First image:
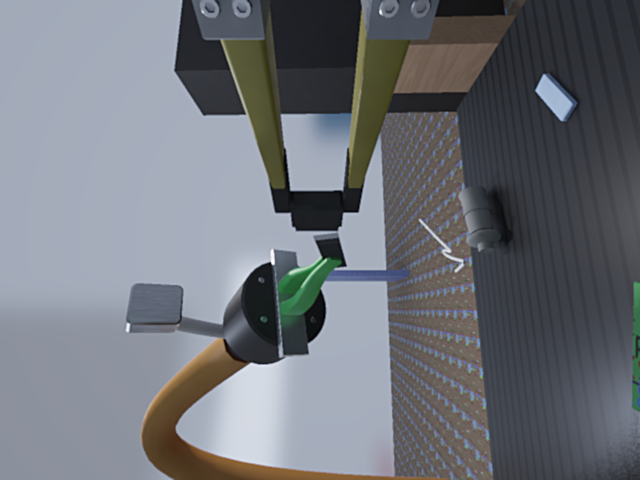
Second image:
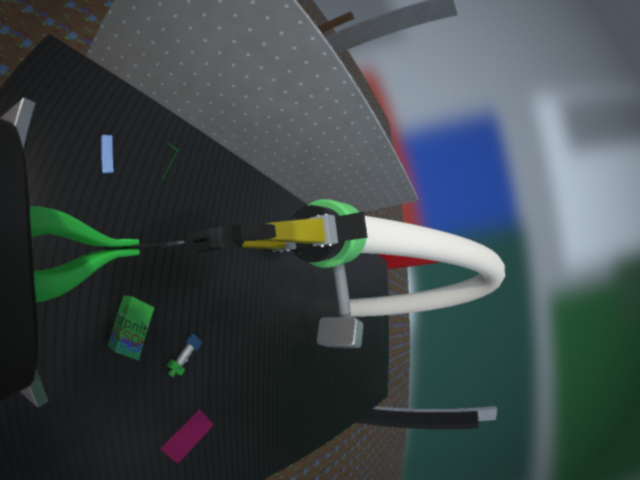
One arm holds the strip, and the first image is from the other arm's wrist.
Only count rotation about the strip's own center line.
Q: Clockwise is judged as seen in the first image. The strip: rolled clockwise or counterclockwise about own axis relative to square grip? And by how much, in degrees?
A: 7° clockwise

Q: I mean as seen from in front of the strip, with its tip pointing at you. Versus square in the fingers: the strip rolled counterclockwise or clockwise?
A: clockwise

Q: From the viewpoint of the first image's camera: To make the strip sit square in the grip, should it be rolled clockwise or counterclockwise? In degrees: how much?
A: 7° counterclockwise

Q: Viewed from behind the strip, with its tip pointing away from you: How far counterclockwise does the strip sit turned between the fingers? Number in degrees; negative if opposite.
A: 7
